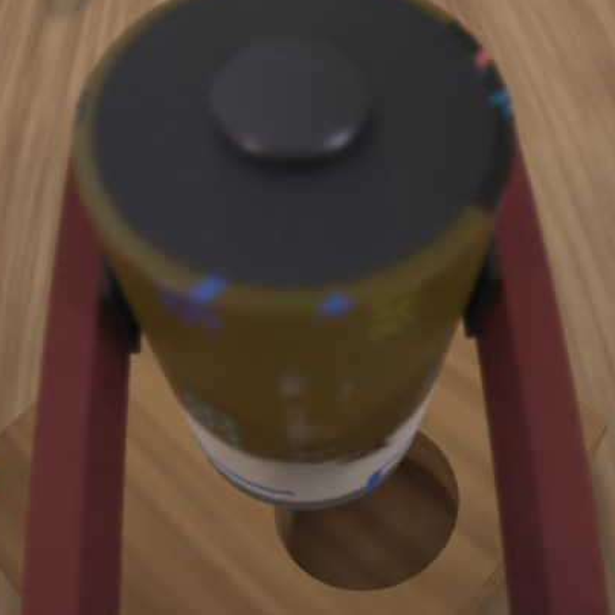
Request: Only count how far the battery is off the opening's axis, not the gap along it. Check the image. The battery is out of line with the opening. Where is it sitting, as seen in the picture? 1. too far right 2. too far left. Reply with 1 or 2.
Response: 2
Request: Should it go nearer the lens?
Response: Yes
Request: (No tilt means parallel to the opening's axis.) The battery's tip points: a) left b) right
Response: a
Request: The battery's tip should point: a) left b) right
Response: b
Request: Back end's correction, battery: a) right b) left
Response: b
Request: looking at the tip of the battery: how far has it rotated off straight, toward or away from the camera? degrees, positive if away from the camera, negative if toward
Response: +9°
